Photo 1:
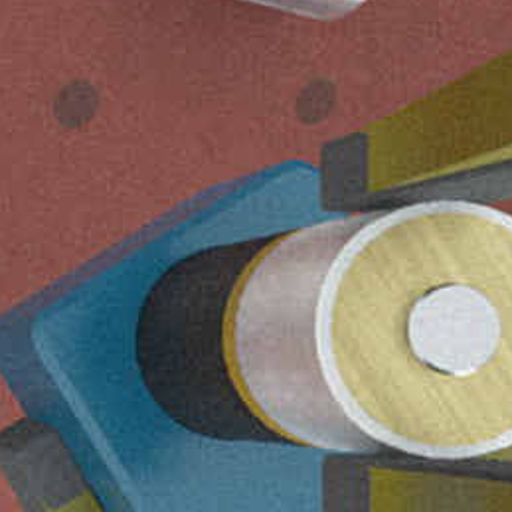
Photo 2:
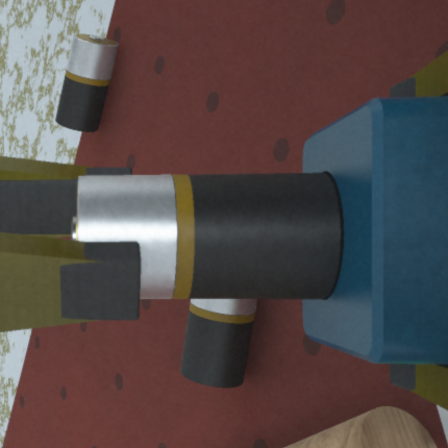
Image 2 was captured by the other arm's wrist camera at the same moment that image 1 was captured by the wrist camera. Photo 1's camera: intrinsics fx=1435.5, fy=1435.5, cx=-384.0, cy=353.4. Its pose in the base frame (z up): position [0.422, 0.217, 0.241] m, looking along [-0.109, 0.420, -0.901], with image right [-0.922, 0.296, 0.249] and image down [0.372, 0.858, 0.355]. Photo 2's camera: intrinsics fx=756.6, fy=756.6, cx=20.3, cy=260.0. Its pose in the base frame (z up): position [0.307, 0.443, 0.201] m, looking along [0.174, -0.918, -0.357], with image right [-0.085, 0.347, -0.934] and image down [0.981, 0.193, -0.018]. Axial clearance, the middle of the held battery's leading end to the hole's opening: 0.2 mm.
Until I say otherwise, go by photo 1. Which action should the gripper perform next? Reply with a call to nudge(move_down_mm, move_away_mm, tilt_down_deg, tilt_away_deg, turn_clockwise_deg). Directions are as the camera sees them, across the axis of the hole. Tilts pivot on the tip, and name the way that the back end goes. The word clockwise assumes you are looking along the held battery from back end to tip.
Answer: nudge(0.0, 0.1, 0, 0, 0)
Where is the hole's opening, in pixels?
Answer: (233, 342)
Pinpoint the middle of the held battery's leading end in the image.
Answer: (233, 342)
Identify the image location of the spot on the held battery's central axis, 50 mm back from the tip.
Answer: (449, 329)
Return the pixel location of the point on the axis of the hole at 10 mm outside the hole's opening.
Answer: (267, 339)
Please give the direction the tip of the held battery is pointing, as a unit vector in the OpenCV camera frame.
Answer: [0.00, 0.02, 1.00]
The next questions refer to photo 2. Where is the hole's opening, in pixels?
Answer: (323, 235)
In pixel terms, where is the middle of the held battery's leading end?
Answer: (322, 236)
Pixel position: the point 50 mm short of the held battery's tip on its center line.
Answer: (78, 237)
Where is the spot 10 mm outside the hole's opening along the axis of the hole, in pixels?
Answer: (273, 235)
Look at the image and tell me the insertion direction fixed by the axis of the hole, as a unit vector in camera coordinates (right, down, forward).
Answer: [0.99, 0.00, -0.10]
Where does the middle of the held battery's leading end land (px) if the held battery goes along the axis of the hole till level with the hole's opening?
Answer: (323, 236)
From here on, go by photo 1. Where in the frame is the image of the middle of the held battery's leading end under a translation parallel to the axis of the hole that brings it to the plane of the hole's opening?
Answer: (233, 342)
